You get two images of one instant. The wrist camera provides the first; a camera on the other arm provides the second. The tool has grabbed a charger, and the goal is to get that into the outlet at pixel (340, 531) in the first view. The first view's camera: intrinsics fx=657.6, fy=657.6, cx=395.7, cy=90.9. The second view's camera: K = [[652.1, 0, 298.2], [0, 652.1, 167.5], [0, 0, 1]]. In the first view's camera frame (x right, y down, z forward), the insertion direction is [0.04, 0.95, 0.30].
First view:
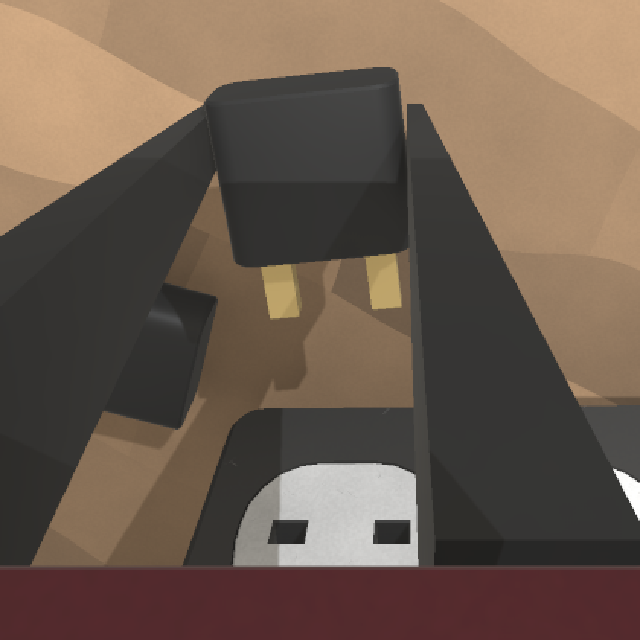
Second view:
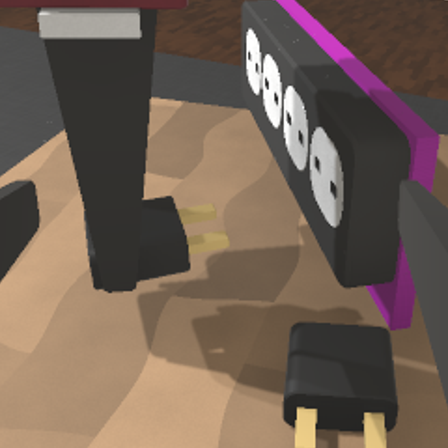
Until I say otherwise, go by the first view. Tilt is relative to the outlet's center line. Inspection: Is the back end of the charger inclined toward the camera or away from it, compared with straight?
The back end is inclined 3° away from the camera.
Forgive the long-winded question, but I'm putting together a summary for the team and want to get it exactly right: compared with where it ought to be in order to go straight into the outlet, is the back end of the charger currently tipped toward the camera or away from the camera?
Away
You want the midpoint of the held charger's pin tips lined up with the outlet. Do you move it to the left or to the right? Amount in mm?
3.1 mm left
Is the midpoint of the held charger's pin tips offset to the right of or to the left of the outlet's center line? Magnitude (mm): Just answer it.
3.1 mm right
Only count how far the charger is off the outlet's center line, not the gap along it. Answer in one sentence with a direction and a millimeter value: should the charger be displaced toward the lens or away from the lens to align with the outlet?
It should be displaced 17.0 mm toward the lens.
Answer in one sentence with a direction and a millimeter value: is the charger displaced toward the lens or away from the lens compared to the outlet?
It is displaced 17.0 mm away from the lens.
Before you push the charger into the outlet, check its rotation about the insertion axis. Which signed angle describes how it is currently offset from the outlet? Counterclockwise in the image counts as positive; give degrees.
+2°
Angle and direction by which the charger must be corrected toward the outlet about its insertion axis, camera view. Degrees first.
2° clockwise
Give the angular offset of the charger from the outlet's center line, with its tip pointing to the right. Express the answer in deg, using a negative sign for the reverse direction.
+3
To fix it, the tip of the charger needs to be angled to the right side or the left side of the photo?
It needs to be angled to the left side.
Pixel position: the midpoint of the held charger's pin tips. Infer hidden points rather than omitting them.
(336, 309)
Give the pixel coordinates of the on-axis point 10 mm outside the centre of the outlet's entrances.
(337, 495)
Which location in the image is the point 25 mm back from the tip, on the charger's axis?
(320, 203)
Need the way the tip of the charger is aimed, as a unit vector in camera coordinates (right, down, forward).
[0.11, 0.96, 0.25]
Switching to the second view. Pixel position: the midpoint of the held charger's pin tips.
(221, 224)
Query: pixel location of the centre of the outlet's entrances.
(325, 176)
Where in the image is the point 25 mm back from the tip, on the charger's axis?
(158, 235)
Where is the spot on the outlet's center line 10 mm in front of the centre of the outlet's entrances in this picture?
(301, 178)
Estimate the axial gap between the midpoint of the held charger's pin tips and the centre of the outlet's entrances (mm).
42.4
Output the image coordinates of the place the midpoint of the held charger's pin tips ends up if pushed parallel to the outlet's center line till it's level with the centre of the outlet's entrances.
(322, 213)
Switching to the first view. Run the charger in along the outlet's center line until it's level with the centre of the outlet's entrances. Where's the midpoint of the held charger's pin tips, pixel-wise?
(348, 463)
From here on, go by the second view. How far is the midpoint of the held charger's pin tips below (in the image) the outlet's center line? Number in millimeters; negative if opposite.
+14.7
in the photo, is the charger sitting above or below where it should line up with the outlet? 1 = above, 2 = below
2
